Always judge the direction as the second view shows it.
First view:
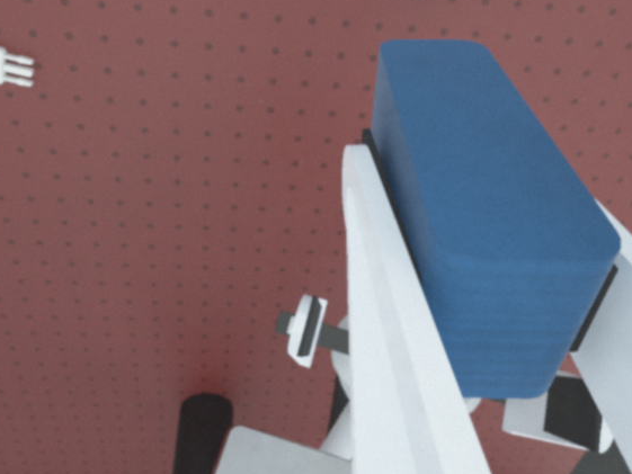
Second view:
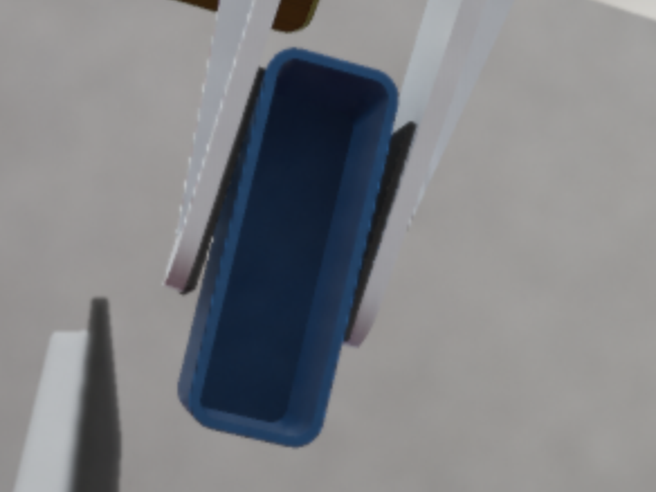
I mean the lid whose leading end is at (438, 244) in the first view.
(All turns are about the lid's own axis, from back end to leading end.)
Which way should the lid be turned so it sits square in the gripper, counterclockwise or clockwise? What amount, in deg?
4 degrees clockwise

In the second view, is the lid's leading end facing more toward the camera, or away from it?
Toward

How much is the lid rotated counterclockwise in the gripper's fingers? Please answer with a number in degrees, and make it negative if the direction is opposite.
4
